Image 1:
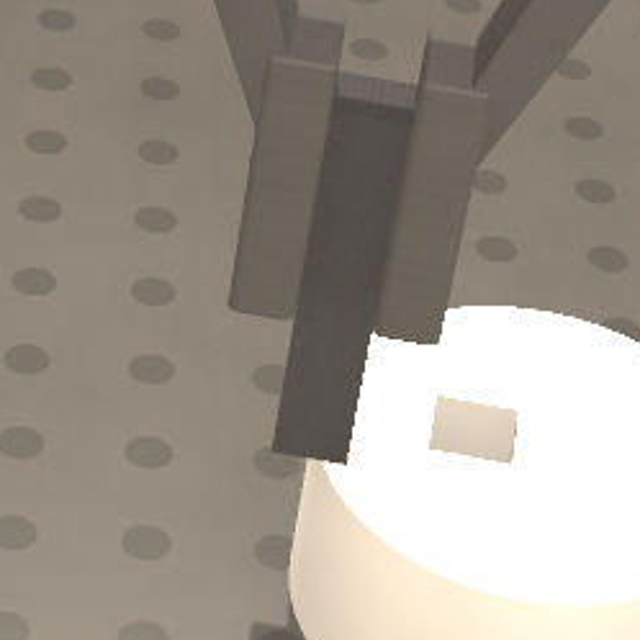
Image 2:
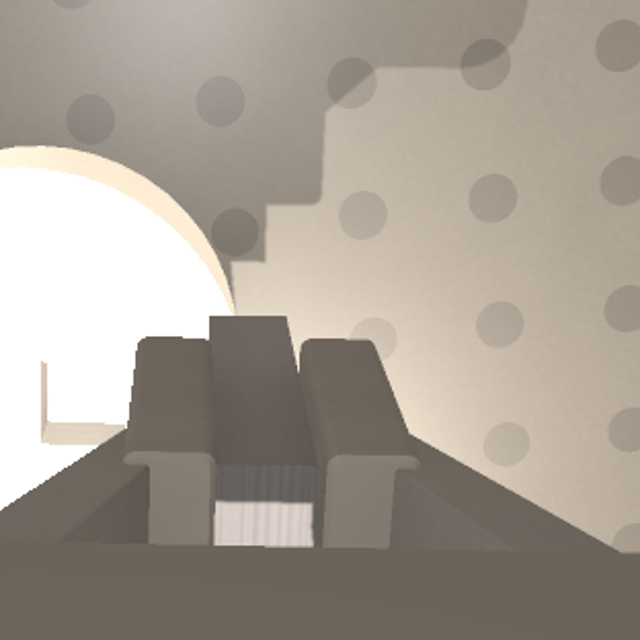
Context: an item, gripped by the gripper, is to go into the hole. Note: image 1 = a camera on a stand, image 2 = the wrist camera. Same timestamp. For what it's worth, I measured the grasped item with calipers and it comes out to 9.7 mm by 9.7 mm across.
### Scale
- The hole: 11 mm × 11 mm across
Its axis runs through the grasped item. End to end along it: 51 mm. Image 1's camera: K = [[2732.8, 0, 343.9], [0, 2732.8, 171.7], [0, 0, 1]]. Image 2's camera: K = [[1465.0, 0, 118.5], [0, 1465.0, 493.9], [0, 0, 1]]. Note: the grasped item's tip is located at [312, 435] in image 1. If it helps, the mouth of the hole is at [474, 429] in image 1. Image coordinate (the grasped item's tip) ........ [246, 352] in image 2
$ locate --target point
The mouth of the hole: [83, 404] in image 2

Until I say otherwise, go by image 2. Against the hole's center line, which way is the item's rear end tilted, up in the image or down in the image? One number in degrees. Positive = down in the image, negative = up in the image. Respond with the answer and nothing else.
4
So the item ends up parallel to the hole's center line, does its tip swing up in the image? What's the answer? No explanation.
No
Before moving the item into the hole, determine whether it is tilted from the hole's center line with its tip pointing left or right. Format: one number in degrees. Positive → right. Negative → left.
0
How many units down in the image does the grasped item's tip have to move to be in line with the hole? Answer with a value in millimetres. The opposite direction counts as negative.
7
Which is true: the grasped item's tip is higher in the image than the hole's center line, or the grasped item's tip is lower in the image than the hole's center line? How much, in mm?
7 mm higher
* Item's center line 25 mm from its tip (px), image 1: [342, 275]
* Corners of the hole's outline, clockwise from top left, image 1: [436, 394], [518, 410], [512, 465], [428, 449]
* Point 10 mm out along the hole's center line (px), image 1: [487, 371]
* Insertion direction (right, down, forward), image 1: [-0.14, 0.80, 0.58]
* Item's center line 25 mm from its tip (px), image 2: [253, 420]
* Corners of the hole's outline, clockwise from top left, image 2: [41, 361], [127, 364], [125, 447], [40, 444]
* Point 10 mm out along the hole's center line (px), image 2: [78, 426]
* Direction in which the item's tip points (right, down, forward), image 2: [0.05, -0.39, 0.92]
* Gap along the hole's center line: 1 mm
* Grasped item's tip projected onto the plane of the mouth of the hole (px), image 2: [246, 351]
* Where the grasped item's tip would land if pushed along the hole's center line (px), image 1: [312, 438]
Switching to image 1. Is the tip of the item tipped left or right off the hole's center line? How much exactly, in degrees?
0°
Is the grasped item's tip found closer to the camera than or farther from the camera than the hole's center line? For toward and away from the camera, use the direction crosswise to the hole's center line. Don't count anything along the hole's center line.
Closer
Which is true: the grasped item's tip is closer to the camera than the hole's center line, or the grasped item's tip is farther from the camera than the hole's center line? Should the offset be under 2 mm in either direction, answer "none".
Closer
